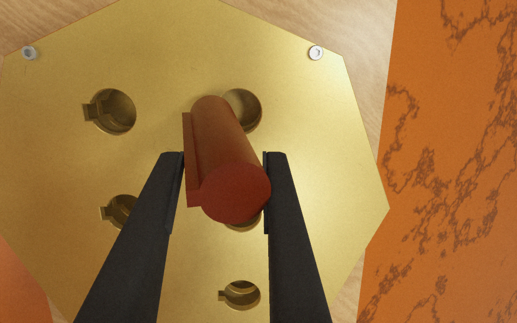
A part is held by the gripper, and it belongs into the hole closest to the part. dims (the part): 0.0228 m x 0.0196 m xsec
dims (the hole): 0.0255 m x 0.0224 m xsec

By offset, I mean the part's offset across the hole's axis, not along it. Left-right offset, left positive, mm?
11.6 mm
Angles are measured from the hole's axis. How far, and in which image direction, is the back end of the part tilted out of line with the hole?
13° to the right
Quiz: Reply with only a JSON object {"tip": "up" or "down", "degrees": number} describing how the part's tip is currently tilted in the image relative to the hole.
{"tip": "up", "degrees": 8}
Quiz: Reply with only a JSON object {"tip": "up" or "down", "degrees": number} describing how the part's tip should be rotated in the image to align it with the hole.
{"tip": "down", "degrees": 8}
